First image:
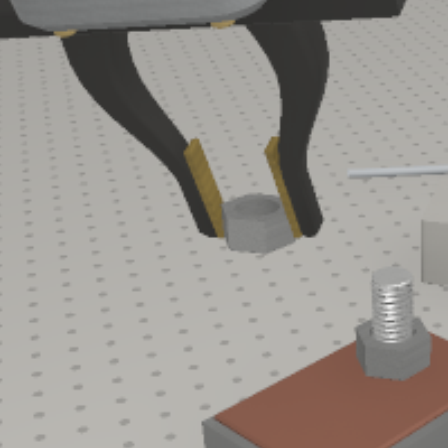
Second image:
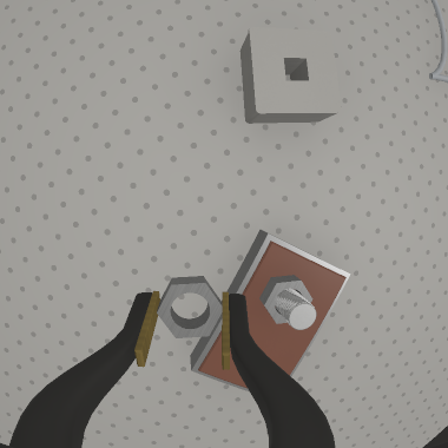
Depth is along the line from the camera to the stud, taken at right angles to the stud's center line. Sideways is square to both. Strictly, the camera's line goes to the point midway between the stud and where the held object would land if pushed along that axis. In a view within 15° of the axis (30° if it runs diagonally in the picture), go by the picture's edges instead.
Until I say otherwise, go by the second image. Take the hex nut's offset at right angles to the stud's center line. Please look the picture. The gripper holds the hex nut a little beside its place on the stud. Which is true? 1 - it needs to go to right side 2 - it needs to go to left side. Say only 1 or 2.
1
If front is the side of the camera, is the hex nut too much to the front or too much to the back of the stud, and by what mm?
Too much to the front, 23.6 mm.
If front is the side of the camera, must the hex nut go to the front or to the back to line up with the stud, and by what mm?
To the back, 23.6 mm.
